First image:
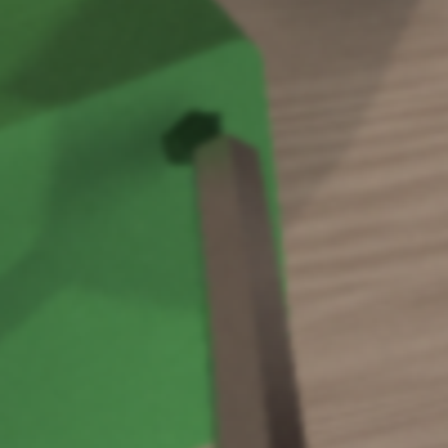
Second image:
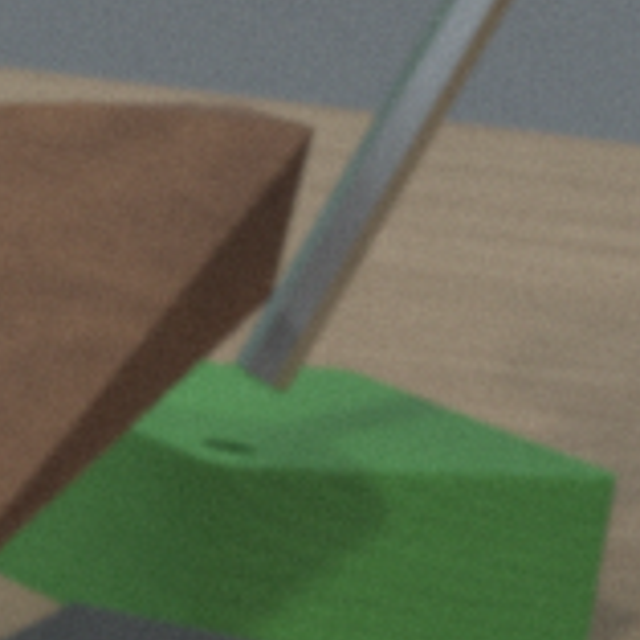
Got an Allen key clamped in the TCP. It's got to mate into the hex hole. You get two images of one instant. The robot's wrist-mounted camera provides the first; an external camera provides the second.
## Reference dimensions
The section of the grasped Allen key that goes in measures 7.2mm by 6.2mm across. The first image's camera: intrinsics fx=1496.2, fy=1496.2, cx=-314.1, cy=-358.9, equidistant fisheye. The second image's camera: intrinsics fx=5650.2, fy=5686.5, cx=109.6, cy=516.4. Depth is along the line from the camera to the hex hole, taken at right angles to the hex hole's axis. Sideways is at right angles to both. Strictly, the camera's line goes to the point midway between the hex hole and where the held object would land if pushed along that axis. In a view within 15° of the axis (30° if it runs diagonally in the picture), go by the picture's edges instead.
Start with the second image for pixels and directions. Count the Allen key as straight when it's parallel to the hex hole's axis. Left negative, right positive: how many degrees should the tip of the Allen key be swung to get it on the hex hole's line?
21°
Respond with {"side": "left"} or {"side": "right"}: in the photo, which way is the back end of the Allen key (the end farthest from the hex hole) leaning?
{"side": "right"}
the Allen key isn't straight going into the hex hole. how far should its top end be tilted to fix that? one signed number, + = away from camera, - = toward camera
-4°
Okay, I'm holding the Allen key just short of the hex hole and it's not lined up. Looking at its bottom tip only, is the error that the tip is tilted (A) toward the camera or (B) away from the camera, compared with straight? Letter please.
A
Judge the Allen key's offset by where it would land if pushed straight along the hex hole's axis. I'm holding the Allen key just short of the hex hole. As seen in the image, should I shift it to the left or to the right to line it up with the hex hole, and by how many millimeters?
To the left, 2.0 mm
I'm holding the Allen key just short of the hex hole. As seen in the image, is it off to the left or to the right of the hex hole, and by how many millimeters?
To the right, 2.0 mm
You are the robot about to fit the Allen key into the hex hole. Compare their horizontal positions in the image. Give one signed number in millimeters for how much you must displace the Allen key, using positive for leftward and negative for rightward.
+2.0 mm
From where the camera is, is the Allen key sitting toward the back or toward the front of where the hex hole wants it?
front
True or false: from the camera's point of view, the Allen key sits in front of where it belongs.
True
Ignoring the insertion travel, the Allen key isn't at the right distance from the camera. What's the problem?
It's too close to the camera.
